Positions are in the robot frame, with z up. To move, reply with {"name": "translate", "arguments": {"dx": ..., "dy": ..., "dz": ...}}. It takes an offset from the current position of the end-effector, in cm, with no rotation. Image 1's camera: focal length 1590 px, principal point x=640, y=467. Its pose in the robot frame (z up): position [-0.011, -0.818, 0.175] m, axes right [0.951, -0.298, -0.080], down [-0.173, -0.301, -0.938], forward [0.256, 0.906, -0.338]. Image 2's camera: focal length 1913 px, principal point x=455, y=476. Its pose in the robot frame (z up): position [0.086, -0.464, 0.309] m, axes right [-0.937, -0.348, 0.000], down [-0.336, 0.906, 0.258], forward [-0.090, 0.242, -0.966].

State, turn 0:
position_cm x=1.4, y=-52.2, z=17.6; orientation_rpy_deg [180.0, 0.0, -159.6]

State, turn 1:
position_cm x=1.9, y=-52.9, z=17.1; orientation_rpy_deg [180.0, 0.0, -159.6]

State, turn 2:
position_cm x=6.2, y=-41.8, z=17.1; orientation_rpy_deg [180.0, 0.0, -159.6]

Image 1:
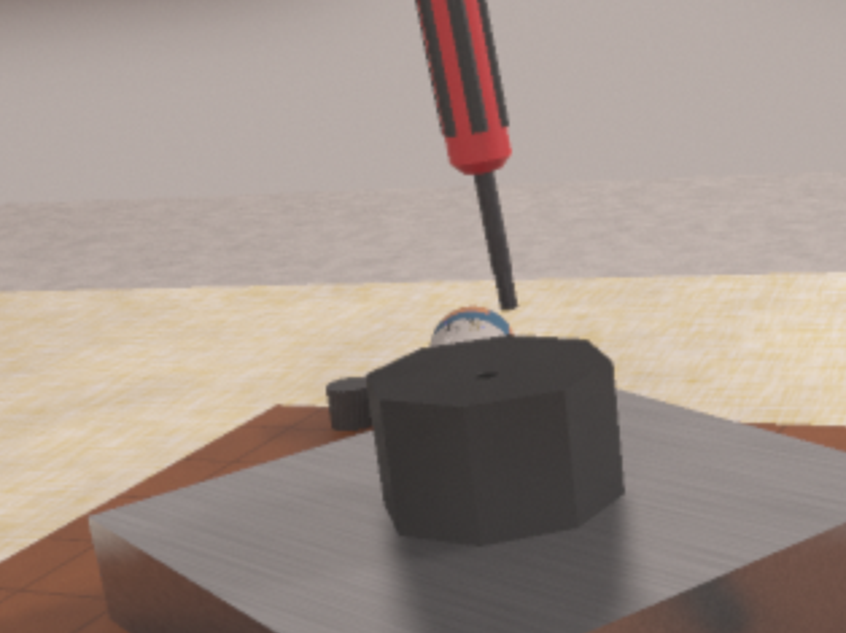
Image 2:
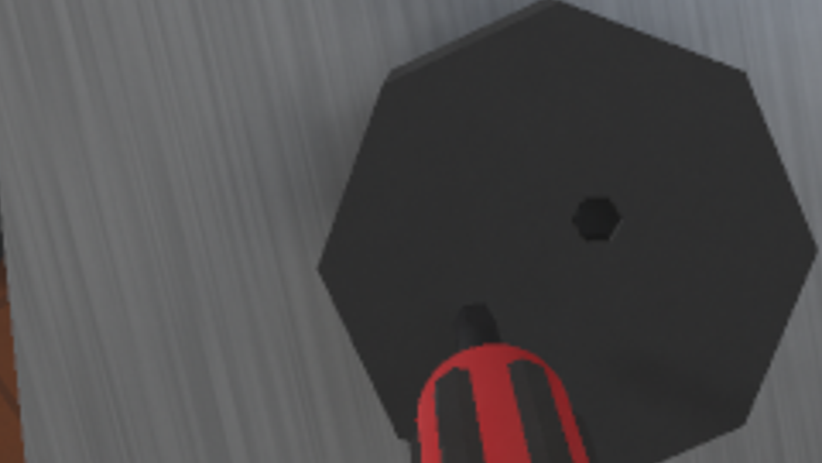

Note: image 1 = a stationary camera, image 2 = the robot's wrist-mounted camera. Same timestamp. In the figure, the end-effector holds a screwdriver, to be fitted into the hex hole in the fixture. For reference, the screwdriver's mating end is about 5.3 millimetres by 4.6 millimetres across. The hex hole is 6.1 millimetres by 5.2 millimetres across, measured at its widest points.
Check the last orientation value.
[180.0, 0.0, -159.6]
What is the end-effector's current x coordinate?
6.2
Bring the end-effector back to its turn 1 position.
{"name": "translate", "arguments": {"dx": -4.3, "dy": -11.1, "dz": 0.0}}
